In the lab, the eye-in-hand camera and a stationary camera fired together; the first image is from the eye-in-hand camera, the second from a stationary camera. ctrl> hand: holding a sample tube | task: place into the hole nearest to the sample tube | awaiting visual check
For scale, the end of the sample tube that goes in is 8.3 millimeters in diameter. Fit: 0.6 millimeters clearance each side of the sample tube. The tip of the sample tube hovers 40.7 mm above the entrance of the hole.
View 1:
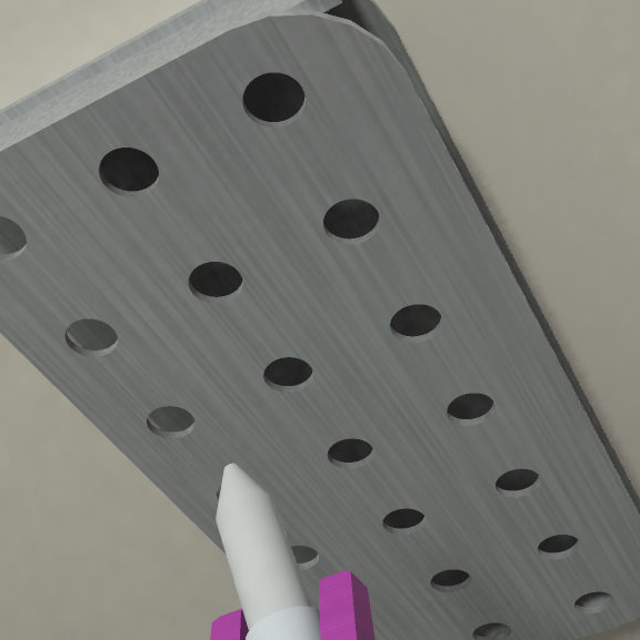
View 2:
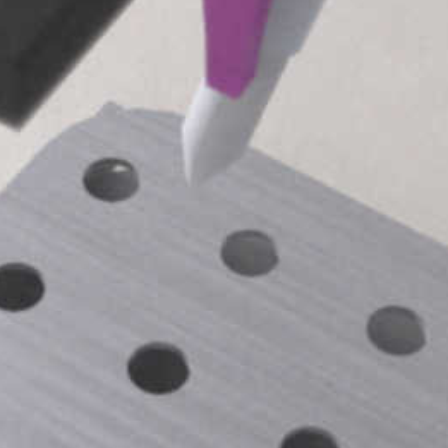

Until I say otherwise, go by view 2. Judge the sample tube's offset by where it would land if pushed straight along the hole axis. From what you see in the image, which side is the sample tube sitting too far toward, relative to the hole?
The right
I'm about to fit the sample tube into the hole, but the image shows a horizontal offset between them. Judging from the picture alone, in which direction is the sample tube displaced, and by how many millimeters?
Right, 3 mm.
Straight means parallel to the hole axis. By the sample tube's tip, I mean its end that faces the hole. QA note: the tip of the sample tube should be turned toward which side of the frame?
Right
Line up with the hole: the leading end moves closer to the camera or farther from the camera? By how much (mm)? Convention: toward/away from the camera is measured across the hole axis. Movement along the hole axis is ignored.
2 mm closer
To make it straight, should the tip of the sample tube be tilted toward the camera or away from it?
The tip should be tilted 7° away from the camera.
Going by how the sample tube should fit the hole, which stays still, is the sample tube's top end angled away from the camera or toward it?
The top end is angled 7 degrees away from the camera.
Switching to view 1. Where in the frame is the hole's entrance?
[215, 282]
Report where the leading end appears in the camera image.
[231, 468]
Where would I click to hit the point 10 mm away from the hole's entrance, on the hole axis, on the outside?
[213, 321]
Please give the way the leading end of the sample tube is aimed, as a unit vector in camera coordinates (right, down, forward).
[-0.30, -0.62, 0.73]
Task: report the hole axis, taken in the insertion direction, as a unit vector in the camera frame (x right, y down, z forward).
[-0.02, -0.61, 0.79]
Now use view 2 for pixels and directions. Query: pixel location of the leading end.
[194, 180]
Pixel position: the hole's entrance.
[158, 367]
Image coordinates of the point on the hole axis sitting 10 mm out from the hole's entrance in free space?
[161, 329]
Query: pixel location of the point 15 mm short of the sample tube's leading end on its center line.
[234, 93]
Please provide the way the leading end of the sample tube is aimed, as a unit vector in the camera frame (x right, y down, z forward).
[-0.32, 0.60, 0.74]
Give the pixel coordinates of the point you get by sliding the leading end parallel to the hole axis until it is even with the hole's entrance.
[179, 358]
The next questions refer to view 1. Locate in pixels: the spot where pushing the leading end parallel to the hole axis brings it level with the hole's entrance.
[236, 282]
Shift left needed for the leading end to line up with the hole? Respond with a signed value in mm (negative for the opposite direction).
+4
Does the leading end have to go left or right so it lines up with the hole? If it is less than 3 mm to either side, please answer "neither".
Left
